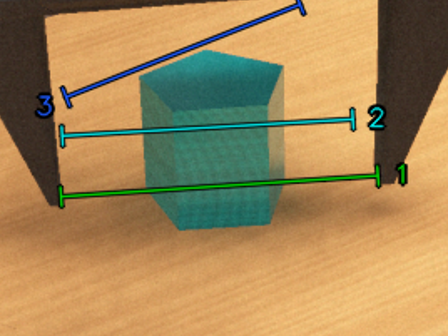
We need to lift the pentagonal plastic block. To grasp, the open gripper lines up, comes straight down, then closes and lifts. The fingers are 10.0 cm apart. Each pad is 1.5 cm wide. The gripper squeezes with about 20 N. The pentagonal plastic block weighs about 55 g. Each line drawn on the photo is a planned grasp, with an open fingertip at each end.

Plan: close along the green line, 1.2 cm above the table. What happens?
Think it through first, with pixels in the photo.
Open fingertips: (61, 196) and (377, 175)
Way in: clear.
The fingers overlap it by 3.0 cm from their tips.
Width at the pads: 3.5 cm
Once gripped, the pads press on it about 20° from head-on.
Weight: about 55 g
Center of mass: (215, 139), 1.6 cm horizontally from the middle of where it's gripped
The pads can hold that.
Answer: It's held firmly, and lifts cleanly.
